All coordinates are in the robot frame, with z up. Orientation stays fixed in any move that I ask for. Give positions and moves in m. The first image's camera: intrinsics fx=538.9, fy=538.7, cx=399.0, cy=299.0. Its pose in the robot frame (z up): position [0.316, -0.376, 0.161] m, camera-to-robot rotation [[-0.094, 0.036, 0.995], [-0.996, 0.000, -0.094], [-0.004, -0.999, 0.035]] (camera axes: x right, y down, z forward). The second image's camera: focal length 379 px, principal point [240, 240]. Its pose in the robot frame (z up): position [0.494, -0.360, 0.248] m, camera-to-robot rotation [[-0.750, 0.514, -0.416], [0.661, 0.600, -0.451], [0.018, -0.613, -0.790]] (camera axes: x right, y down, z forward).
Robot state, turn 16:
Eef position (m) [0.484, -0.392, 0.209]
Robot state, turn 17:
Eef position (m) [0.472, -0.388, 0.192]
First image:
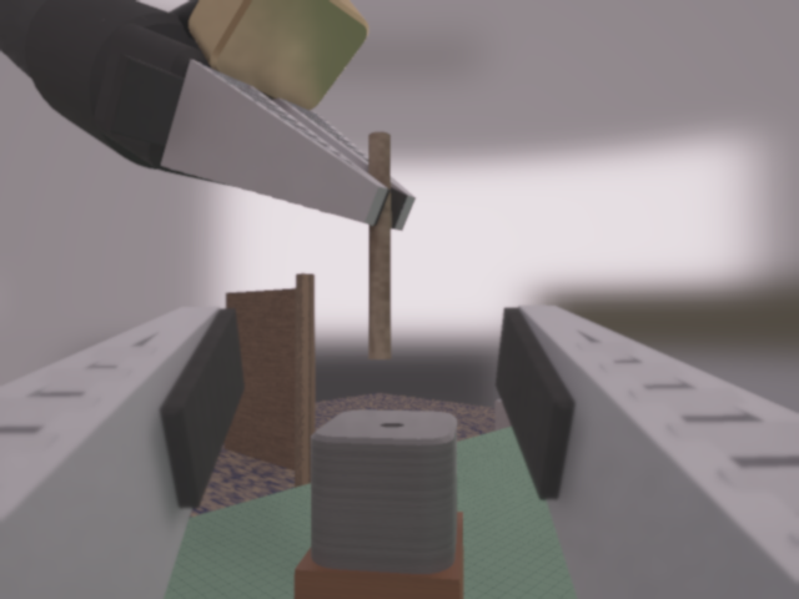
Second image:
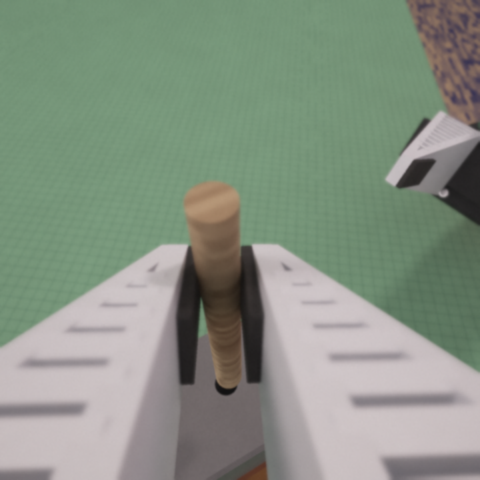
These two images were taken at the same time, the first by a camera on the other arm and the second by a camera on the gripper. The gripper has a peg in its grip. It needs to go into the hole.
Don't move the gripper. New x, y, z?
[0.472, -0.388, 0.192]
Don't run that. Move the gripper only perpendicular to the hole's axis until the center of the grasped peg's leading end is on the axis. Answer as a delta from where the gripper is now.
[-0.002, -0.003, 0.000]
